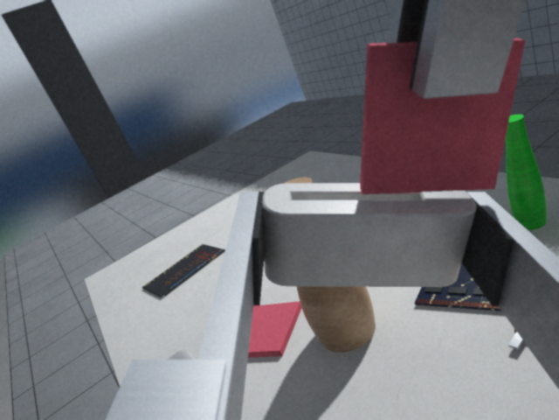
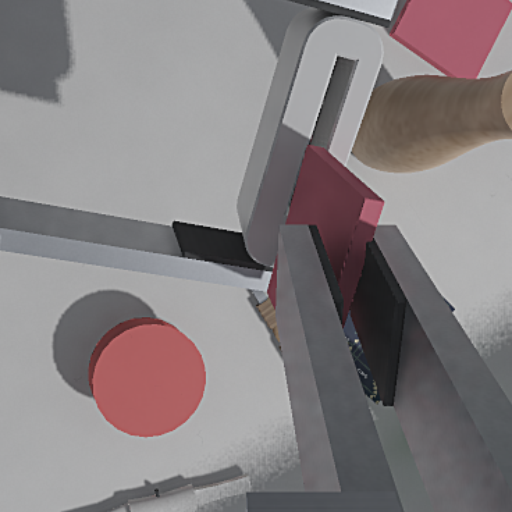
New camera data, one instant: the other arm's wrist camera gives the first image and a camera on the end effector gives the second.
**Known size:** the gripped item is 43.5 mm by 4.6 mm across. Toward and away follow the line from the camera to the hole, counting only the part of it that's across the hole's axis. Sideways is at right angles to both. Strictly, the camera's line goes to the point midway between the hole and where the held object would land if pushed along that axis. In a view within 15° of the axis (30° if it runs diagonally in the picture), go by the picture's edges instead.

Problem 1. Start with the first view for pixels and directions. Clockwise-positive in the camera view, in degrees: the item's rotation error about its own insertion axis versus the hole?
-2°
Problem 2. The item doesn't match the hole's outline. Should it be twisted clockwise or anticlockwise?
clockwise
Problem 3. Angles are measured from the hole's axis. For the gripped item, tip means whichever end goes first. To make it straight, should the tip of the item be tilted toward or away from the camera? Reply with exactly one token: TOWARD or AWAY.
AWAY
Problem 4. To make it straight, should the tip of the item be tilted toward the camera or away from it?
The tip should be tilted 4° away from the camera.
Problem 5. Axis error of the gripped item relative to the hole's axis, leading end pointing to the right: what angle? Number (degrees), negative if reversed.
3
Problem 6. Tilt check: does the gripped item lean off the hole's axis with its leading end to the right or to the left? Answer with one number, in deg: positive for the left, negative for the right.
-3
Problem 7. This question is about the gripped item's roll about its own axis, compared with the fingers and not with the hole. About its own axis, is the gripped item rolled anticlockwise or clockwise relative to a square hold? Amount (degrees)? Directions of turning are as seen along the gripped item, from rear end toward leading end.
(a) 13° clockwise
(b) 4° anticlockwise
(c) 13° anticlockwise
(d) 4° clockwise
a
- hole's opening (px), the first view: (356, 195)
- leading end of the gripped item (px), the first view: (426, 189)
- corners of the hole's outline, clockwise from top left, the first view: (291, 191), (420, 192), (423, 199), (291, 199)
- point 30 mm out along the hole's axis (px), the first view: (365, 108)
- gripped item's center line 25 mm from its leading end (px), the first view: (436, 114)
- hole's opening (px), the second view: (319, 141)
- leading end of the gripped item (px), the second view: (293, 222)
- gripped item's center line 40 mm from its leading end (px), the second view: (336, 283)
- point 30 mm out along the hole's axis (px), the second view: (344, 173)
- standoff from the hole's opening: 2.9 mm
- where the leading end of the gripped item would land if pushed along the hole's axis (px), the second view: (292, 218)
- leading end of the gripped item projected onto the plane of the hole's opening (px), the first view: (425, 196)
